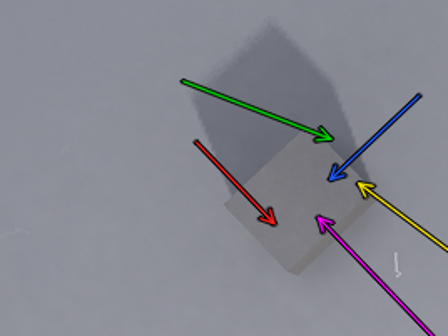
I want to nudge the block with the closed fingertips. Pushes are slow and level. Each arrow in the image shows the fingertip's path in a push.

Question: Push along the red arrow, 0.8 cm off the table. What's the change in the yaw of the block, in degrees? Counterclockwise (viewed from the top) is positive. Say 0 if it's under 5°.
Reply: 40
